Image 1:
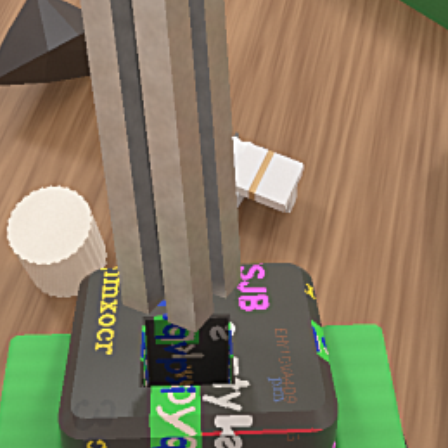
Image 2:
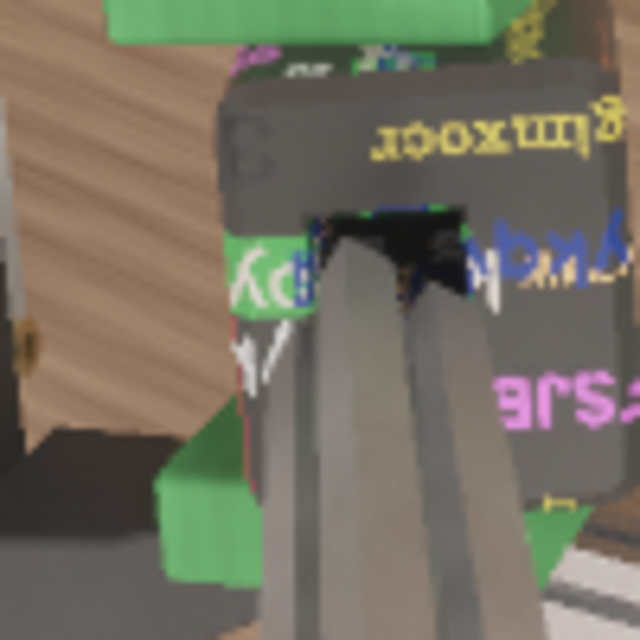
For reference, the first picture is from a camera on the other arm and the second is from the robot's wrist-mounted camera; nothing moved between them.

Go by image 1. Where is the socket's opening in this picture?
(186, 348)
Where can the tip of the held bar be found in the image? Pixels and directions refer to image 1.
(183, 292)
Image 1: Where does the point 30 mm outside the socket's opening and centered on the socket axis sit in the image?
(180, 142)
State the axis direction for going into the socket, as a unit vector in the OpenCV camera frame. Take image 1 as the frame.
[0.01, 0.88, 0.48]
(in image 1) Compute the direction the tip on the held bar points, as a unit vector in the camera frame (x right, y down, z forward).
[0.07, 0.91, 0.40]
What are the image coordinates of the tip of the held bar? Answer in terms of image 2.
(374, 337)
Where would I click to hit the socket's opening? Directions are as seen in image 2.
(390, 288)
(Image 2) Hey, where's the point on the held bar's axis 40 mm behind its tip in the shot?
(393, 573)
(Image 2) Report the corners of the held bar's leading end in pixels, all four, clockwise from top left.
(343, 235), (479, 306), (405, 438), (268, 369)
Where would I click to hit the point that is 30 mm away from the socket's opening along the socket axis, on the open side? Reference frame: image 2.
(365, 467)
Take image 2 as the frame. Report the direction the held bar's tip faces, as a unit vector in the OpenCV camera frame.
[-0.07, -0.14, 0.99]
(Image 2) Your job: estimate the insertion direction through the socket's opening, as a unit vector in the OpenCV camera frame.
[0.01, -0.20, 0.98]
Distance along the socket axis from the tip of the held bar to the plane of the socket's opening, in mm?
9.8 mm
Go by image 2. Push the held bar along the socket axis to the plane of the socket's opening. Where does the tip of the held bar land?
(382, 285)
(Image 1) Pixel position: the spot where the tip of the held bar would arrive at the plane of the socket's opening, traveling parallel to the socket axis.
(185, 352)
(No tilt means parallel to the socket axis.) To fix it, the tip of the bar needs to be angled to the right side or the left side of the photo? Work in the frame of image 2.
It needs to be angled to the right side.
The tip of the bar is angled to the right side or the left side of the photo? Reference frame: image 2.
It is angled to the left side.
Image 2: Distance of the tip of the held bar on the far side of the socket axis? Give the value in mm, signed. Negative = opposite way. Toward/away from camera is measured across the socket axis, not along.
-0.1
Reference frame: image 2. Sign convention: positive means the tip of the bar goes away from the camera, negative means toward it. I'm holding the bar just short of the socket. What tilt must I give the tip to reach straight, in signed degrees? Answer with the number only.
-4.2
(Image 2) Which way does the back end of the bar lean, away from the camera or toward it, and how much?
Toward the camera, 4.2 degrees.
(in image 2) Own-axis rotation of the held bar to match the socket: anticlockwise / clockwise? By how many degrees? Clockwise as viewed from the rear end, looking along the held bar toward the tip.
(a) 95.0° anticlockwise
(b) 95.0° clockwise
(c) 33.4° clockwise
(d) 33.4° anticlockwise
d
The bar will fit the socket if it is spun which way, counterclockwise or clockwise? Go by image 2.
counterclockwise
